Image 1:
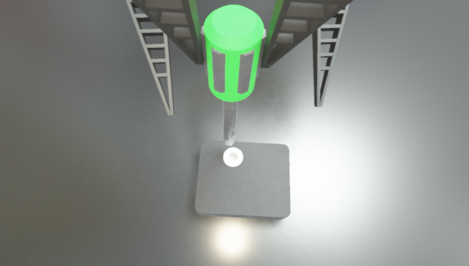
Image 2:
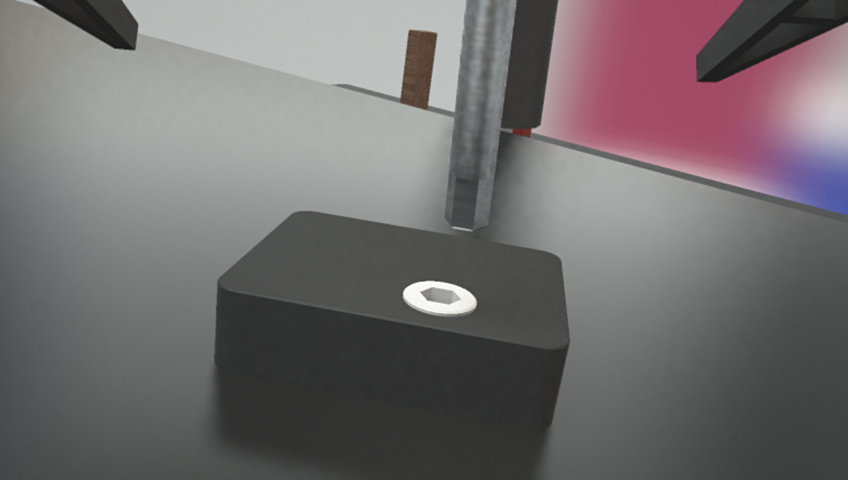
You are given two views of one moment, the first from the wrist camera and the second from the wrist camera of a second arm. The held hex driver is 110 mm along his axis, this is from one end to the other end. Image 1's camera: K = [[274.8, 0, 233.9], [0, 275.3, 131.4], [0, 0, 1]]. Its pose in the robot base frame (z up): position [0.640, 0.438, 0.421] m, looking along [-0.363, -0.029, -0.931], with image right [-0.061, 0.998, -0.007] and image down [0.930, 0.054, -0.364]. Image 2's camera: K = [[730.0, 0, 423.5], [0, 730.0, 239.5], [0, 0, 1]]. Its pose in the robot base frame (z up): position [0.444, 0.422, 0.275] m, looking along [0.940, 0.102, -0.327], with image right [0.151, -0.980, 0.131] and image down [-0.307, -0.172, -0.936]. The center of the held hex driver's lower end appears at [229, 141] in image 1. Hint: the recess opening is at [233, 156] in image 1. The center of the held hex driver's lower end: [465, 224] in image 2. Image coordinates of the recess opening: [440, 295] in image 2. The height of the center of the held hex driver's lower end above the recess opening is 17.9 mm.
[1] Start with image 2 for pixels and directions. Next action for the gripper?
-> Swing the held hex driver's tail end 2.4° right and 3.8° farther from the camera, pivoting on its tip. Roll it 6.6° counterclockwise, as seen from its tail end. Move the held hex driver 2.7 mm left and 6.5 mm farther from the camera. Then guide it straight in.
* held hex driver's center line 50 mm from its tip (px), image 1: [230, 105]
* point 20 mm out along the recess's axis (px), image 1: [232, 148]
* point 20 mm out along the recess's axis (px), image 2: [454, 201]
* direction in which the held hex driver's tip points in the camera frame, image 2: [-0.08, 0.92, 0.39]
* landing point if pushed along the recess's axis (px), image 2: [452, 310]
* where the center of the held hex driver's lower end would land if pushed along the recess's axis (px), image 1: [229, 148]

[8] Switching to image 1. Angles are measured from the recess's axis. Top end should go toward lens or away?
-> toward

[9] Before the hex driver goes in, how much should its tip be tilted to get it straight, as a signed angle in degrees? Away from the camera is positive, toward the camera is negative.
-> +3.7°
